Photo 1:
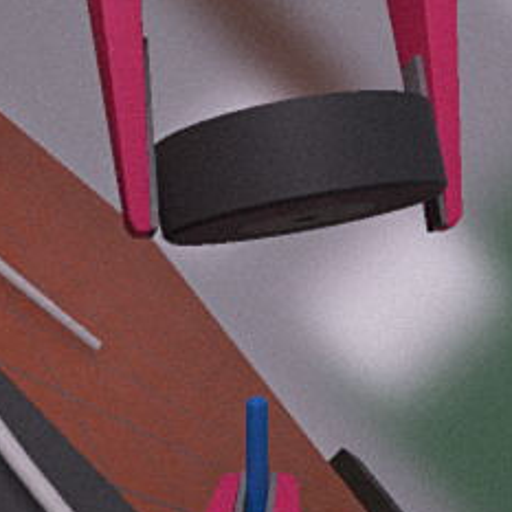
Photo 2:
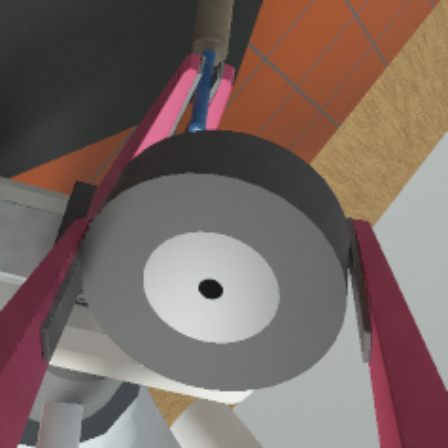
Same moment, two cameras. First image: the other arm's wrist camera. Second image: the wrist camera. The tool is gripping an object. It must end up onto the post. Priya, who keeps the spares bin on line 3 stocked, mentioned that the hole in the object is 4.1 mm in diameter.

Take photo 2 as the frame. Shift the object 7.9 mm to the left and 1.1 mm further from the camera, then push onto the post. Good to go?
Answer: Not yet. Swing the object's rear end 8° to the right and 10° further from the camera, pivoting on its leading end. Then make that move, and slide it straight on.

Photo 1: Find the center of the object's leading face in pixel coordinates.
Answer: (307, 218)

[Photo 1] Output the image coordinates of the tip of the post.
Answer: (257, 397)

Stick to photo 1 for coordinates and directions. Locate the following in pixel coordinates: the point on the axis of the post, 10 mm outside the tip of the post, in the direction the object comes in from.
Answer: (256, 330)

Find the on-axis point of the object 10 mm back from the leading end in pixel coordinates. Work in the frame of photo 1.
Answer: (295, 154)

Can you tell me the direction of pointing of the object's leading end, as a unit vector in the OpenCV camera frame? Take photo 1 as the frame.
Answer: [0.19, 0.98, -0.11]

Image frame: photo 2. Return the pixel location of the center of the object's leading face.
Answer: (226, 234)

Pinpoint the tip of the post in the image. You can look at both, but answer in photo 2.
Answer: (197, 131)

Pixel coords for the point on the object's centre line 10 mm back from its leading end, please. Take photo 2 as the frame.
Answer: (214, 274)

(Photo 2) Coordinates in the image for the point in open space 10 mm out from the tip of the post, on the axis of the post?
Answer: (191, 166)

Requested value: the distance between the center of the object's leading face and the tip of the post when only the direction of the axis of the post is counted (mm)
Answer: 26.5

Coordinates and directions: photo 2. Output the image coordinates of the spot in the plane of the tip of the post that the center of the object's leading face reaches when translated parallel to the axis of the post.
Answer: (235, 131)

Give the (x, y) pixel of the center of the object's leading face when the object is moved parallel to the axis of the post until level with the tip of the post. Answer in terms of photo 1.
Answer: (307, 392)
